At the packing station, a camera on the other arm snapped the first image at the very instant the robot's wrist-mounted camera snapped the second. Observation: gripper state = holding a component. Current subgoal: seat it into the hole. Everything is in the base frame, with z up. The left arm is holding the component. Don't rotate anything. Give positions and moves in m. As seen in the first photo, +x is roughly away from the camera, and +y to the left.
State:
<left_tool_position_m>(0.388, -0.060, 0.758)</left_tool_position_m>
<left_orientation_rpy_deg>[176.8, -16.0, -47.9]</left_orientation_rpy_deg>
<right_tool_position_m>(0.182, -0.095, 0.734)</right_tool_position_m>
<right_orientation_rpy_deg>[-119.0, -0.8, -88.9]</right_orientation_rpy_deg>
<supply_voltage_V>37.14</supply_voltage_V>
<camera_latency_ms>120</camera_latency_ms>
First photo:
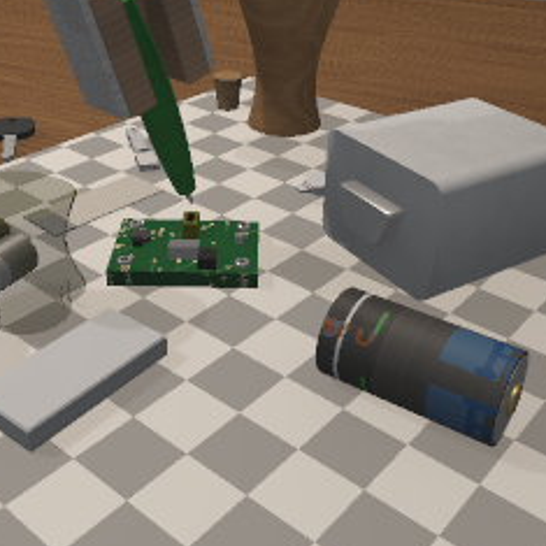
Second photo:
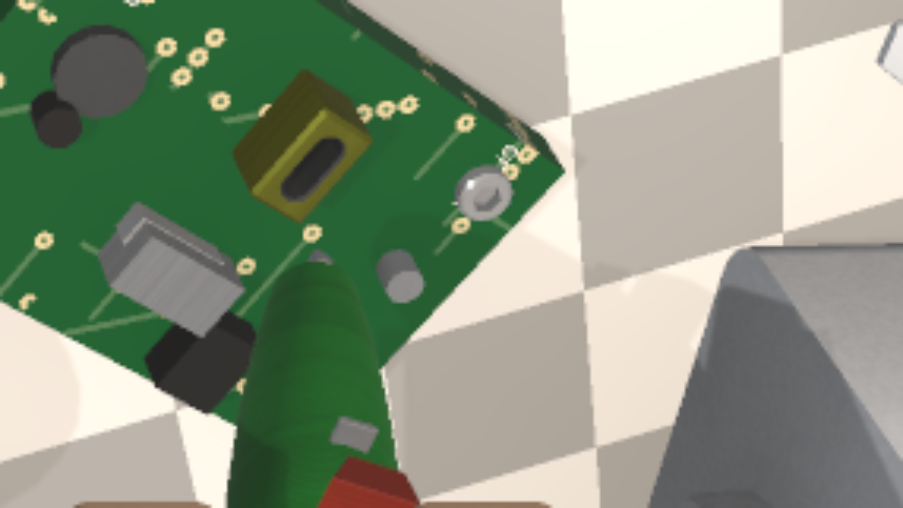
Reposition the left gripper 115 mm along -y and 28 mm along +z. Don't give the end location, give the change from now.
(0.000, -0.115, 0.028)
